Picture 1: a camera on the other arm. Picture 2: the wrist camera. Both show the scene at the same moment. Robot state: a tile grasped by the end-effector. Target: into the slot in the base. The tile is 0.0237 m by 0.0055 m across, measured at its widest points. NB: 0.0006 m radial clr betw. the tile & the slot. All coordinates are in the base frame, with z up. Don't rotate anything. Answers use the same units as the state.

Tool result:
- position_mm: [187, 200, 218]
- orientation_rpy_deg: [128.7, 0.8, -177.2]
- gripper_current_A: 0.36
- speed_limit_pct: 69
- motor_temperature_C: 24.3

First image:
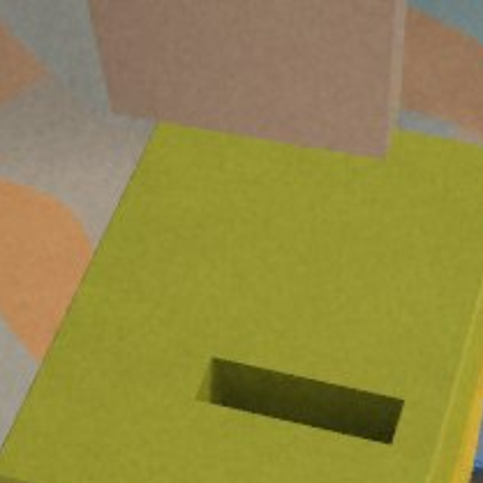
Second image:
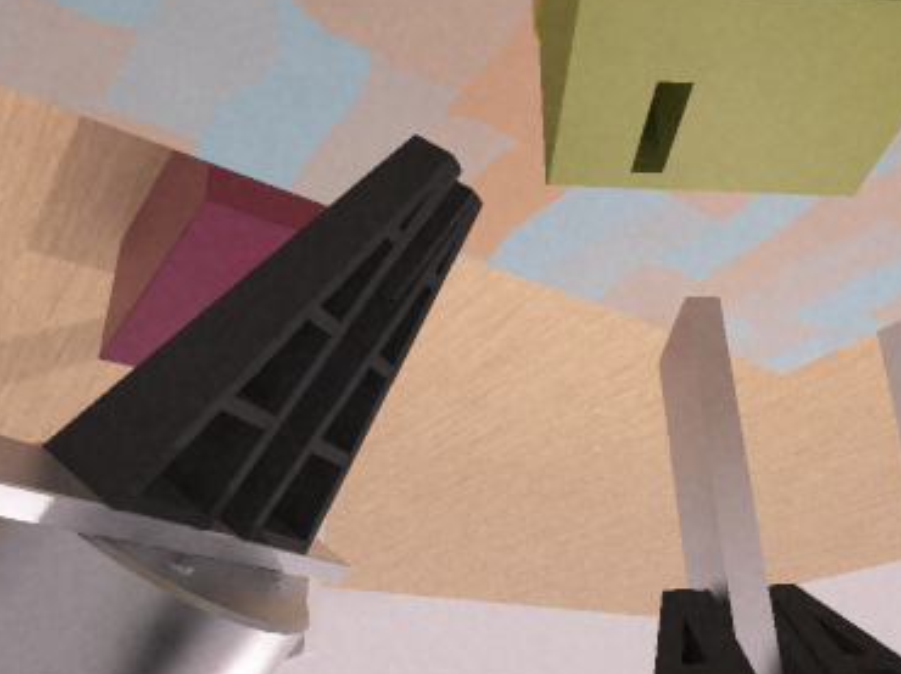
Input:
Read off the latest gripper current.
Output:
0.36 A
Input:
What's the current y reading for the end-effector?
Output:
200
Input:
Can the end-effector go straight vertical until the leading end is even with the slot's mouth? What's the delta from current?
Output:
[0, 0, -43]
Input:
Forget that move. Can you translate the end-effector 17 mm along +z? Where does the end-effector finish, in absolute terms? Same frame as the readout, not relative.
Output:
[187, 200, 235]
